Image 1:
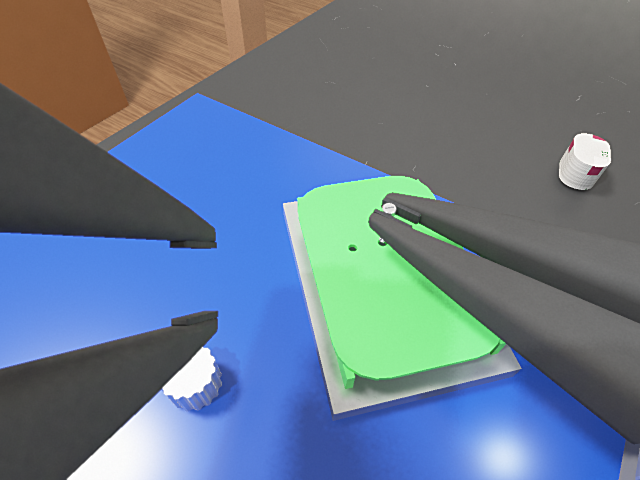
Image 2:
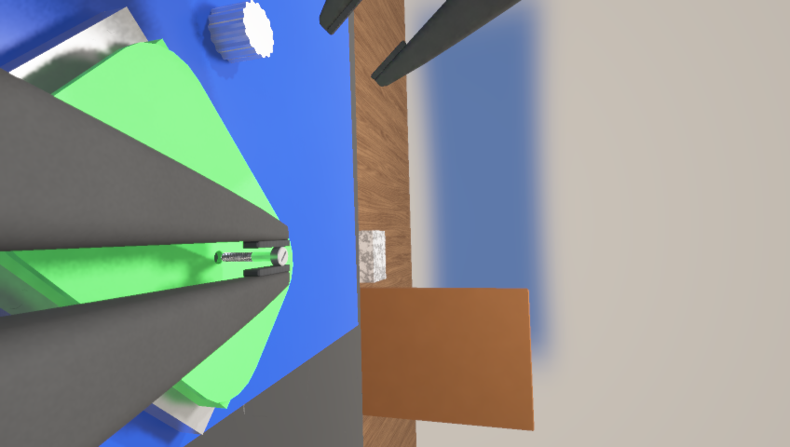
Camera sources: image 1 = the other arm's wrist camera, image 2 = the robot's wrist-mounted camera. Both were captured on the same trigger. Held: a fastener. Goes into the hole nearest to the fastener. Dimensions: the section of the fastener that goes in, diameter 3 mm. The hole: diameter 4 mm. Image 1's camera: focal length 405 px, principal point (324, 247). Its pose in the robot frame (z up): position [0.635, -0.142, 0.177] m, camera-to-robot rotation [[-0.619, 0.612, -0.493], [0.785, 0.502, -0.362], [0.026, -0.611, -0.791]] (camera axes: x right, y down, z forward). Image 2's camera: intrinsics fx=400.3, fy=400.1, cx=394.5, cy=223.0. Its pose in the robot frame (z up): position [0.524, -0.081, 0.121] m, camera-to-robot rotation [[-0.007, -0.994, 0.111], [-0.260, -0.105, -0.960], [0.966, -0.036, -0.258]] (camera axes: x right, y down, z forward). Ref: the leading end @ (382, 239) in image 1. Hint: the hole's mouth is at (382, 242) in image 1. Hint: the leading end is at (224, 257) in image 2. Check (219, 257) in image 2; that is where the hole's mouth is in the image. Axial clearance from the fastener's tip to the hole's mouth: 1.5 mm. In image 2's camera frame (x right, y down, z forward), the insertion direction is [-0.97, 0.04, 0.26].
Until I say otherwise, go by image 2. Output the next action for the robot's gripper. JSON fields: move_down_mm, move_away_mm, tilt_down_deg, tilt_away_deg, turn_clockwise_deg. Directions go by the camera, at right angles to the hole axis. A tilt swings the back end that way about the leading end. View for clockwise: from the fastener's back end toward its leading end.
{"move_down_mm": 0.0, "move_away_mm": -0.4, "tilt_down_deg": 0, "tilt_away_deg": 0, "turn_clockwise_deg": 0}
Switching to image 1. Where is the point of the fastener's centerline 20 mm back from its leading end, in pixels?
(389, 209)
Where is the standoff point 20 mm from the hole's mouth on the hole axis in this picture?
(389, 212)
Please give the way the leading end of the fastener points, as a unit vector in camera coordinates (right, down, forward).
[-0.03, 0.61, 0.79]
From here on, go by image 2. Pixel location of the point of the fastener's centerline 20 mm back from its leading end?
(281, 256)
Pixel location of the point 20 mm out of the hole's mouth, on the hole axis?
(276, 256)
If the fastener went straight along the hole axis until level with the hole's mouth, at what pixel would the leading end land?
(219, 257)
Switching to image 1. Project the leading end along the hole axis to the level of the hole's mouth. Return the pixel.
(381, 242)
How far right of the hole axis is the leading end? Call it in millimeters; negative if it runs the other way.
0
